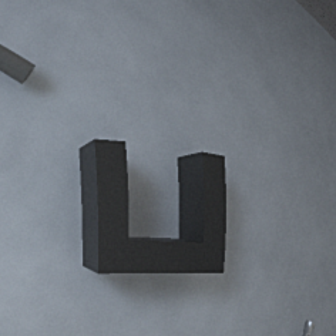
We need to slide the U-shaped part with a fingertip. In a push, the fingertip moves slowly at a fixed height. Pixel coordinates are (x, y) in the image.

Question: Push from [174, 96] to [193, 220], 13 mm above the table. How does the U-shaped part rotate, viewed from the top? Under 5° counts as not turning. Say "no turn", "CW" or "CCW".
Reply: CW
